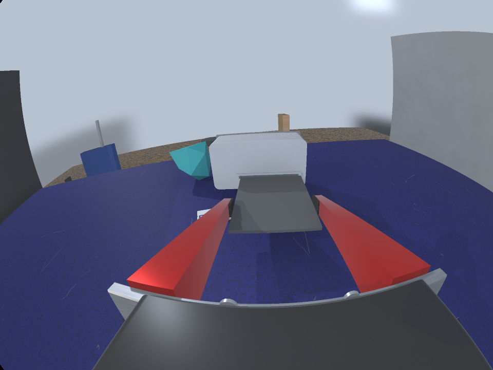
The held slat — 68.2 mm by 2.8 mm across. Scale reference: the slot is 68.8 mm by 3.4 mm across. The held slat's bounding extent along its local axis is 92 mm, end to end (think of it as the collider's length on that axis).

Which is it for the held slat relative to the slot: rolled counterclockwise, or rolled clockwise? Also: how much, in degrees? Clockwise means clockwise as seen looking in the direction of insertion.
0°

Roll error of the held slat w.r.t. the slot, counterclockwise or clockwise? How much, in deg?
0°
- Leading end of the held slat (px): [270, 177]
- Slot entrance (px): [268, 176]
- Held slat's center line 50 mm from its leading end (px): [273, 200]
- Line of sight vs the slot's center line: 24°
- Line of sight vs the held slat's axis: 24°

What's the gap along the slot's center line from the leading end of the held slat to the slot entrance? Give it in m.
Hard to tell from this far: about 0.000 to 0.015 m. A closer look would settle it.
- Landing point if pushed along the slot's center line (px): [270, 176]
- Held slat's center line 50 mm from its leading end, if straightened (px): [273, 200]
